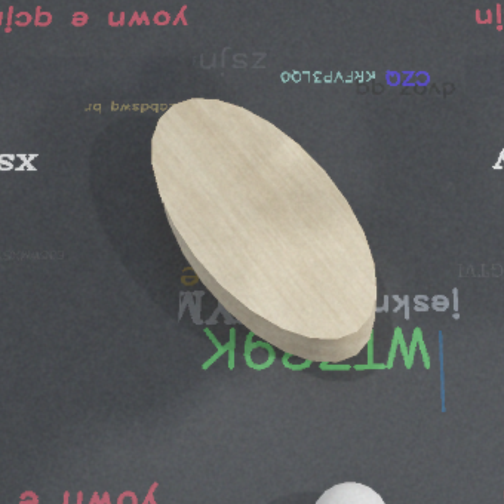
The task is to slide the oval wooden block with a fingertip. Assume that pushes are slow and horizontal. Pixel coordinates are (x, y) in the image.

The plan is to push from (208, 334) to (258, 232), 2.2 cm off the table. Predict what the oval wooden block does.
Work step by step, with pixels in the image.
In the image, it goes mostly up.
The center of mass is at (263, 227). Projected to the push's height, it's at (262, 223).
The push's line passes through the center of mass.
Pushing up, through the center of mass, slides it with almost no turn.
Answer: It slides along with almost no turn.
